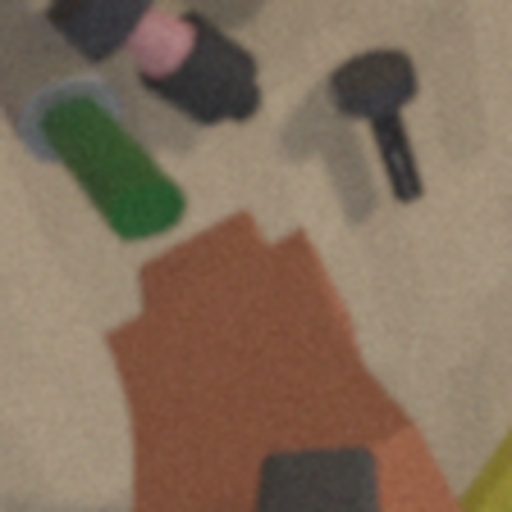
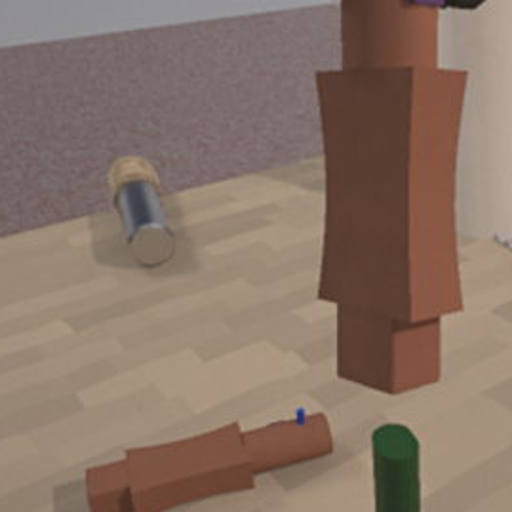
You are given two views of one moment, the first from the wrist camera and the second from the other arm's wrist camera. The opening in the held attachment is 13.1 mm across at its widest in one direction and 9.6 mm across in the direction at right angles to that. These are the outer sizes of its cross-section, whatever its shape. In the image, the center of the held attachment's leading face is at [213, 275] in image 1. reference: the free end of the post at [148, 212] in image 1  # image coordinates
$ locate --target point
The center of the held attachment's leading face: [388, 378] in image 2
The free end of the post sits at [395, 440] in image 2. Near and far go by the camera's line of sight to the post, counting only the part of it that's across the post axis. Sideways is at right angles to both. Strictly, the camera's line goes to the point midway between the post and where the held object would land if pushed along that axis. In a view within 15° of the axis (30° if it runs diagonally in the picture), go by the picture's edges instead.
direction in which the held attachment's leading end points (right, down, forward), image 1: [-0.26, -0.51, 0.82]
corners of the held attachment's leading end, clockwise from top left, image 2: [334, 376], [384, 363], [442, 381], [392, 396]
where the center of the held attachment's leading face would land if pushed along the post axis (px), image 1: [165, 219]
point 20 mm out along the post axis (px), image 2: [392, 361]
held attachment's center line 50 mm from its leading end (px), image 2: [389, 120]
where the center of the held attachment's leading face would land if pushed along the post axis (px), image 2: [390, 450]
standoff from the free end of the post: 17.9 mm
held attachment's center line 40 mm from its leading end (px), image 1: [265, 436]

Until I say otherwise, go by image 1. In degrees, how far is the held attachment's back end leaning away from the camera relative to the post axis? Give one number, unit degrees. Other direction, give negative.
-15

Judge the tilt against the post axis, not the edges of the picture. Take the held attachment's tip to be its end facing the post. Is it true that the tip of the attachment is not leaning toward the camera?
Yes
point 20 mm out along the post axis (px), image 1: [201, 275]

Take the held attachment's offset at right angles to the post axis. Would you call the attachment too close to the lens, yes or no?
No

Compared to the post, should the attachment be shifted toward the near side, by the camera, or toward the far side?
Toward the near side, 2.9 mm.

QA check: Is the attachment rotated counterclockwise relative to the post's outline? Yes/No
Yes

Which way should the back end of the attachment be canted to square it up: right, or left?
It should be canted right.

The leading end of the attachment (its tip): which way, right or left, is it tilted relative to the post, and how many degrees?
Right, 9°

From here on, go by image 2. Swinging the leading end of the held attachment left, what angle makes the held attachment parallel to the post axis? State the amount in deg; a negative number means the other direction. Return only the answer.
-2

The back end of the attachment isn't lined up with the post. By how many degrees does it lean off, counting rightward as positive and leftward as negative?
+2°
